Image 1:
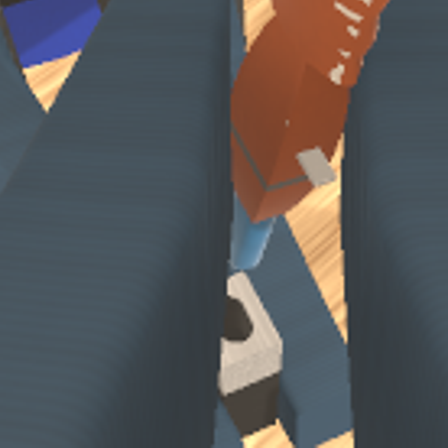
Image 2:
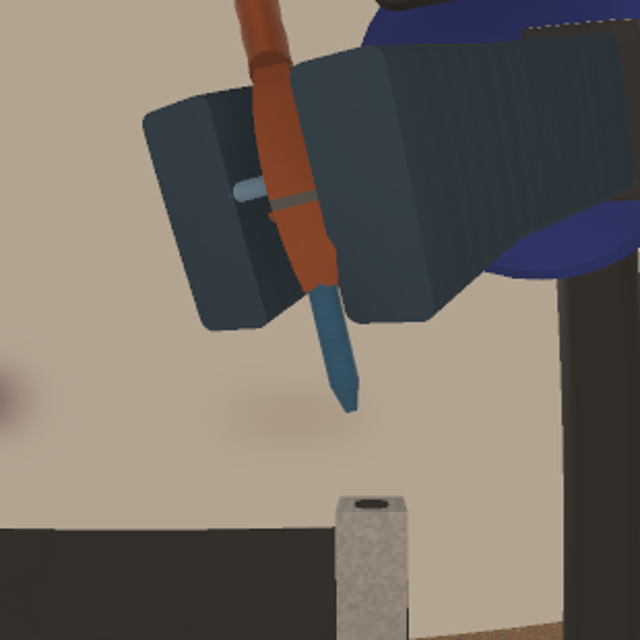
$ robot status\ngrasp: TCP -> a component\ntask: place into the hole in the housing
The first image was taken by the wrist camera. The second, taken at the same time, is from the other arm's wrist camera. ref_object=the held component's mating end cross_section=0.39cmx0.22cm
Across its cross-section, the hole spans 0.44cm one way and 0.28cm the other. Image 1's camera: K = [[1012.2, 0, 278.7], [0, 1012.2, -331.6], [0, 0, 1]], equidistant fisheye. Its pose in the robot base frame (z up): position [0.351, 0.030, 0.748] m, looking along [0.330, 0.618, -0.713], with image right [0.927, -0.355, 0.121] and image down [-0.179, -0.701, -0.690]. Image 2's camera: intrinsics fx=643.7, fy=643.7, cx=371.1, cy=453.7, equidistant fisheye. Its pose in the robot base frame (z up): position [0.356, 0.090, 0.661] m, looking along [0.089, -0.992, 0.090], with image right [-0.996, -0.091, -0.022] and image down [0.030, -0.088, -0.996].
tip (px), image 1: (236, 261)
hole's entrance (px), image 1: (231, 319)
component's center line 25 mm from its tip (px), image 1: (302, 61)
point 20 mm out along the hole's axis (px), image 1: (224, 235)
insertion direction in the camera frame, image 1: [-0.02, 0.80, 0.60]
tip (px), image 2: (351, 411)
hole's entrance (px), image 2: (371, 503)
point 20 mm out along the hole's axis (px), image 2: (371, 259)
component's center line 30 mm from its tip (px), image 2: (268, 56)
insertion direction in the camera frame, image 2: [0.00, 0.99, 0.10]
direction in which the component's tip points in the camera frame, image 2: [0.22, 0.96, 0.17]
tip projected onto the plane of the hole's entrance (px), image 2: (351, 508)
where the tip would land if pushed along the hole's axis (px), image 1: (237, 291)

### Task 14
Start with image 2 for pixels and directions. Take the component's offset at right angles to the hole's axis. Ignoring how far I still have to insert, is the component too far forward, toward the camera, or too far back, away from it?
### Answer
It's too far forward.

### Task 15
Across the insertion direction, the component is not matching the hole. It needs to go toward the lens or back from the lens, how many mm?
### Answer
Back from the lens, 2.1 mm.

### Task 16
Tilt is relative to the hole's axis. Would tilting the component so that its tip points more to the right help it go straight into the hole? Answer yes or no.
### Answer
no

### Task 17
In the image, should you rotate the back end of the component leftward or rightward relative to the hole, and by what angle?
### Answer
Rightward, 13.1°

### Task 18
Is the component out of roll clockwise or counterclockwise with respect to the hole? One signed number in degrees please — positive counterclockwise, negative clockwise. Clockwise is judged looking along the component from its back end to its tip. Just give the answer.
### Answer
-1.2

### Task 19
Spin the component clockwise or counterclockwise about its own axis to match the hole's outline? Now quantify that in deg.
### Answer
counterclockwise, 1.2°

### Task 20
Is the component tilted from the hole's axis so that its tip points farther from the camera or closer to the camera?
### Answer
farther

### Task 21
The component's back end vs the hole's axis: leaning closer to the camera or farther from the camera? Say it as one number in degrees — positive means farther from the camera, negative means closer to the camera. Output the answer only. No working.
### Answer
-3.8

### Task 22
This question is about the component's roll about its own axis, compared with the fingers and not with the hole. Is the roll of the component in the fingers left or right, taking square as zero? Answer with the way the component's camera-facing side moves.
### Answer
right

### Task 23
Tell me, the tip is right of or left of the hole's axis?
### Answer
left

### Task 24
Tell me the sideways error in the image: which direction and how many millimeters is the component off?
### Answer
Left, 1.6 mm

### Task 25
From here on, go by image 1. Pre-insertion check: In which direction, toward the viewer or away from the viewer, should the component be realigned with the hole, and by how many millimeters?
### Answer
Toward the viewer, 2.5 mm

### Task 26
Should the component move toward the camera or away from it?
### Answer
toward
